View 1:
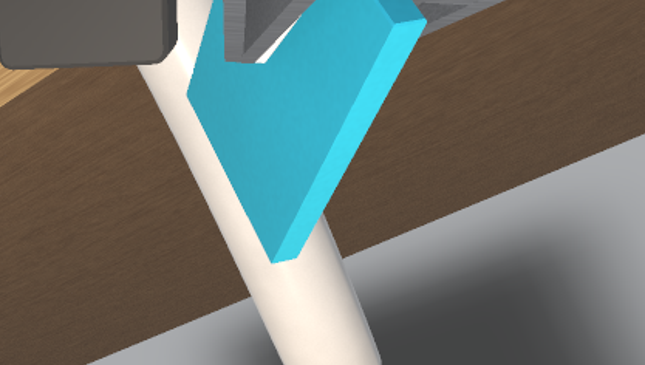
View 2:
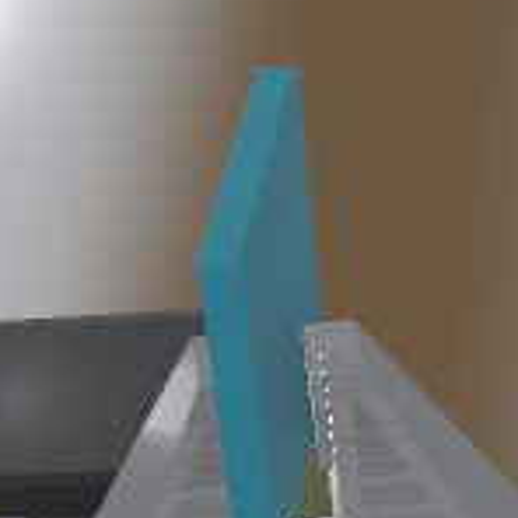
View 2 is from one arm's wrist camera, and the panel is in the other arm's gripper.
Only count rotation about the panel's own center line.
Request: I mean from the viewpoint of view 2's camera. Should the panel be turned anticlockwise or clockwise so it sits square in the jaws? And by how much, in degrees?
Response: anticlockwise, 15°
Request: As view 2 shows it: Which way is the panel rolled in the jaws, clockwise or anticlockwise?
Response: clockwise
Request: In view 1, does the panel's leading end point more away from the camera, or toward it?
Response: away
